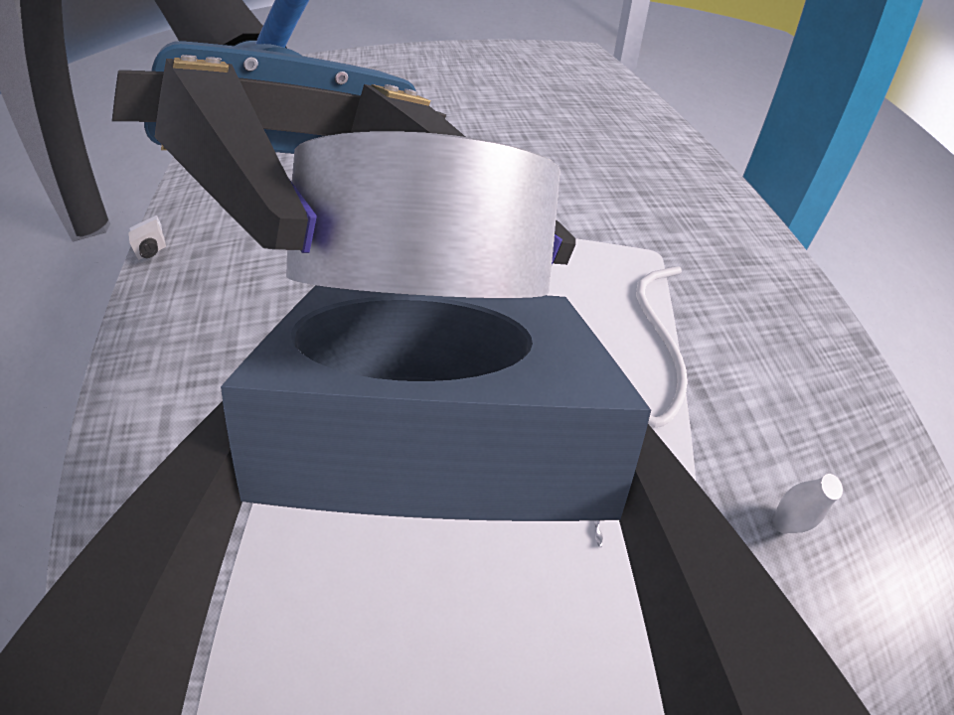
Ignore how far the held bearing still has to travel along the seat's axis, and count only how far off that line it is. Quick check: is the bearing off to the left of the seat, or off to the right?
It's off to the right.
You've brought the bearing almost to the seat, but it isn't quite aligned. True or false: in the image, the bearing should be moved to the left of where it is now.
True
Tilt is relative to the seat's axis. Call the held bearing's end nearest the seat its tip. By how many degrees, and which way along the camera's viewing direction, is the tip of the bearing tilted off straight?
9.4° toward the camera
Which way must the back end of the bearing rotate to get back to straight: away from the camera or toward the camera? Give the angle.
Toward the camera, 9.4°
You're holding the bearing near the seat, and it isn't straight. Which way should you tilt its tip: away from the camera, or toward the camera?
away
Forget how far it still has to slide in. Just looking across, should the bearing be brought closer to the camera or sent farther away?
farther away
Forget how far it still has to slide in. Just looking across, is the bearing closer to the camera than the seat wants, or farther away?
closer
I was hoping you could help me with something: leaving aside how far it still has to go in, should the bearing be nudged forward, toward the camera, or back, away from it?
back
